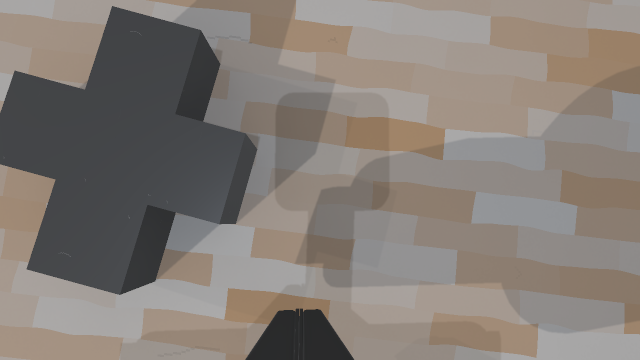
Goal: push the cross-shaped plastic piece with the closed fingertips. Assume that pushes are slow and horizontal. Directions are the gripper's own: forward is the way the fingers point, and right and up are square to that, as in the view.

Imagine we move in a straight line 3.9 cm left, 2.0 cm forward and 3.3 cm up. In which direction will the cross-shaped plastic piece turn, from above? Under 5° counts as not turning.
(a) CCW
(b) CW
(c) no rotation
a

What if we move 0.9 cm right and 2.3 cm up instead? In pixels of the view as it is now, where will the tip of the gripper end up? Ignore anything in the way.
(331, 251)
